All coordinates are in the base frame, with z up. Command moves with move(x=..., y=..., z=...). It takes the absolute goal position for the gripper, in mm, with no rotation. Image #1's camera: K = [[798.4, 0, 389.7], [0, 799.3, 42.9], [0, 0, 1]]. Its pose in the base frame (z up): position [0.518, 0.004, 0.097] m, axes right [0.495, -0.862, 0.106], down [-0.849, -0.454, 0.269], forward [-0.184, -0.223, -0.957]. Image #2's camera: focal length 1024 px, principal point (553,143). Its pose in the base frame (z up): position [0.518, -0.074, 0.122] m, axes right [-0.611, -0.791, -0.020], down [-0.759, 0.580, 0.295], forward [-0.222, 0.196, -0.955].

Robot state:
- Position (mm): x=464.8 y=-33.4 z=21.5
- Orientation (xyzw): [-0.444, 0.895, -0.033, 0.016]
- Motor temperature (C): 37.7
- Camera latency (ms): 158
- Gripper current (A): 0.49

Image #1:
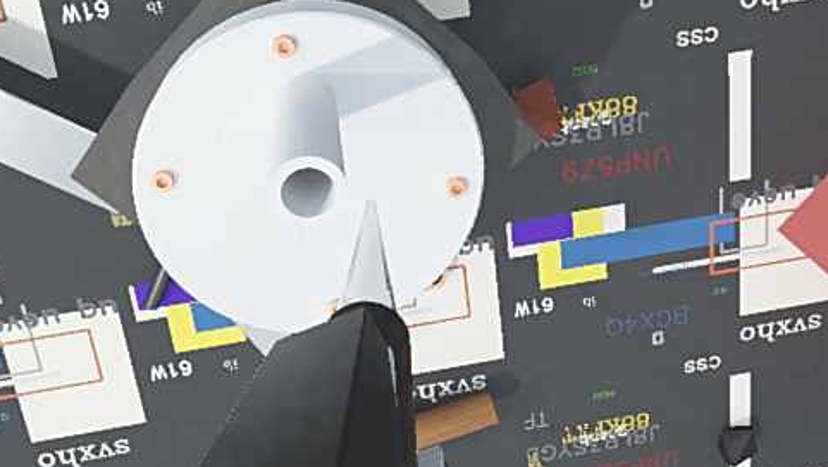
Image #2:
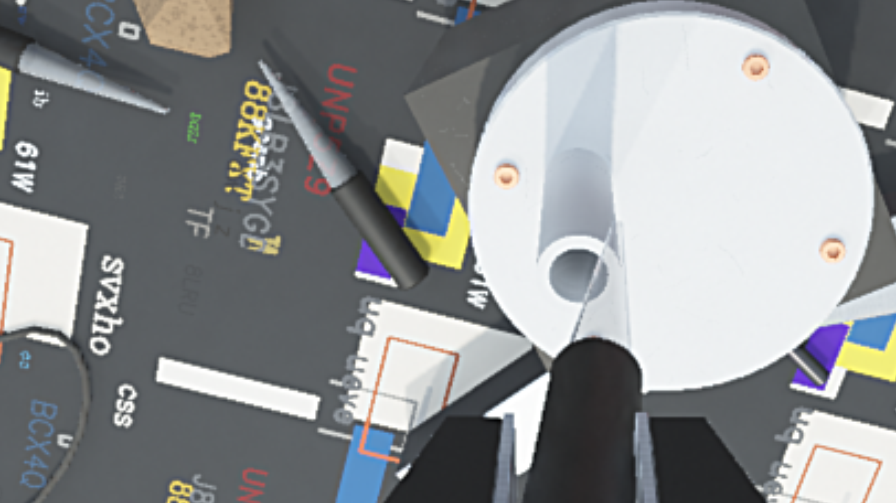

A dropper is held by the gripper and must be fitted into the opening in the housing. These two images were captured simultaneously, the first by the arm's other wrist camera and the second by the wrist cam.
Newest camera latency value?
158 ms

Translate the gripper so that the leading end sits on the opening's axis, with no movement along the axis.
move(x=460.8, y=-22.0, z=21.5)

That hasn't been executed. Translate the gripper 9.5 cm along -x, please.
move(x=369.8, y=-33.4, z=21.5)
